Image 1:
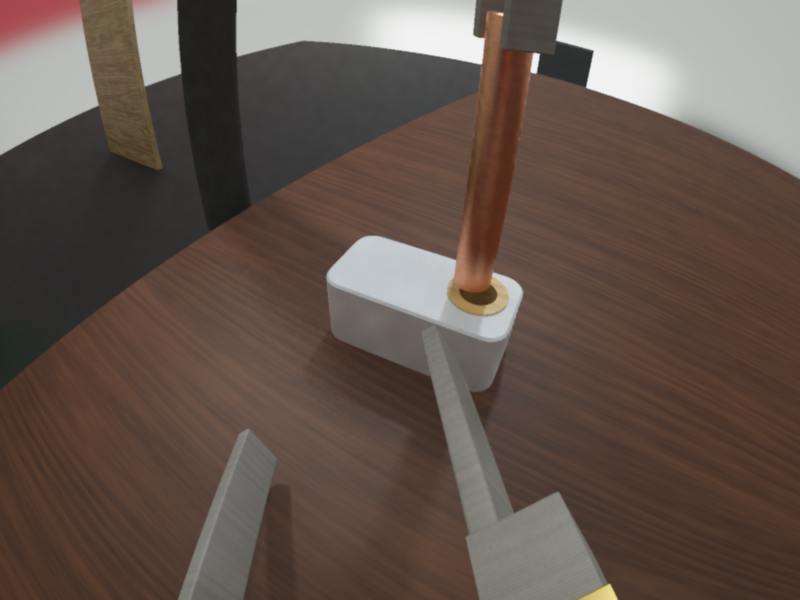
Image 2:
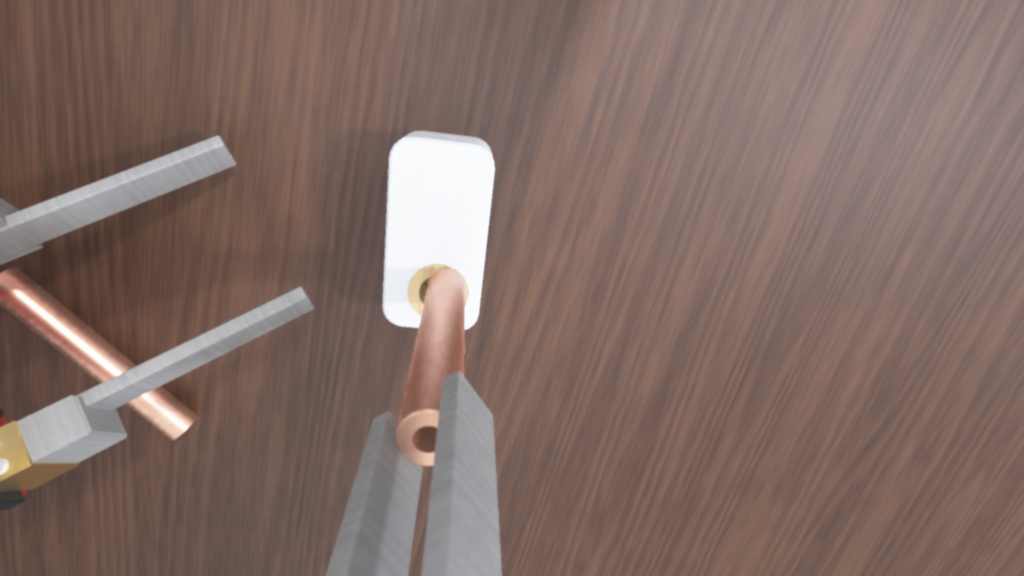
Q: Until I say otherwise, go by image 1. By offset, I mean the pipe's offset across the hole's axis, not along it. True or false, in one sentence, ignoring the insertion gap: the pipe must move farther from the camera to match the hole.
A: False, it must not move farther from the camera.
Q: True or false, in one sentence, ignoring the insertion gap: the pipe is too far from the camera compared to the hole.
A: True, it is too far from the camera.
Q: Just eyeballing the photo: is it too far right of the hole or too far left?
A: It's too far left.
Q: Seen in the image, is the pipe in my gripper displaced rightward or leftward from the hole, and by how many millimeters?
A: Leftward, 4 mm
